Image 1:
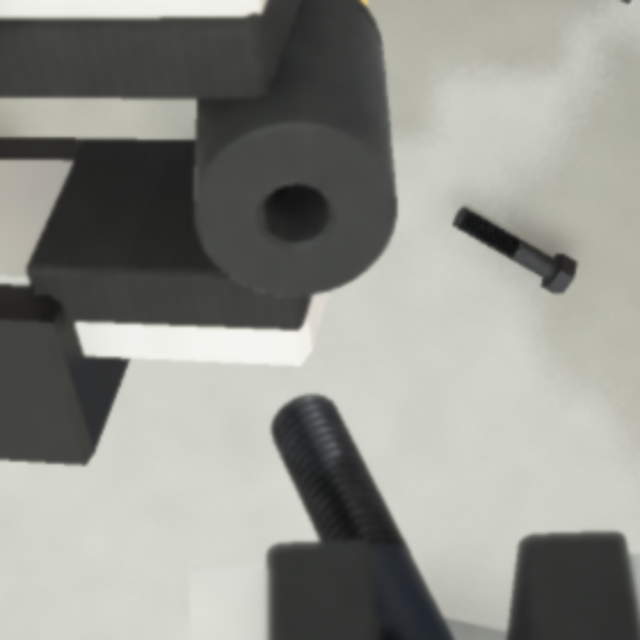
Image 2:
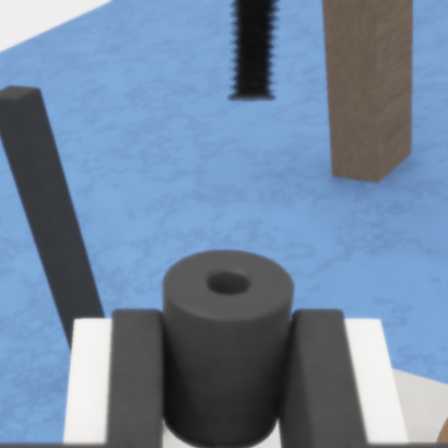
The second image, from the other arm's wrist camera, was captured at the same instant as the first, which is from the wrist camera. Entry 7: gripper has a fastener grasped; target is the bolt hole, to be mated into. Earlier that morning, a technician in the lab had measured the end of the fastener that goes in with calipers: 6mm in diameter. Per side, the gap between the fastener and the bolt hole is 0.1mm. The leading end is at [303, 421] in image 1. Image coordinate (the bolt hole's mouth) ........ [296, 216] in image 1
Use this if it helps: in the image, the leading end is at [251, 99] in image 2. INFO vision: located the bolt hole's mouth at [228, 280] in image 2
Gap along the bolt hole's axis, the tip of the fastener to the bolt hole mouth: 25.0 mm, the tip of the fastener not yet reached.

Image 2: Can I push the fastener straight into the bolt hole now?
No. Swing the fastener's back end 2 deg to the right and 17 deg toward the viewer, pivoting on its leading end. Shift the fastener 1.3 mm to the left. Then slide it straight in.
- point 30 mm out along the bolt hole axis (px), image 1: [303, 452]
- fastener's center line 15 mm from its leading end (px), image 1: [363, 544]
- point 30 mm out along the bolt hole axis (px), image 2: [243, 55]
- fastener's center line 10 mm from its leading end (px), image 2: [255, 5]
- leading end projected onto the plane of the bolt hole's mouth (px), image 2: [238, 281]
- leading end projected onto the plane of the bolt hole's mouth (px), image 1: [297, 229]
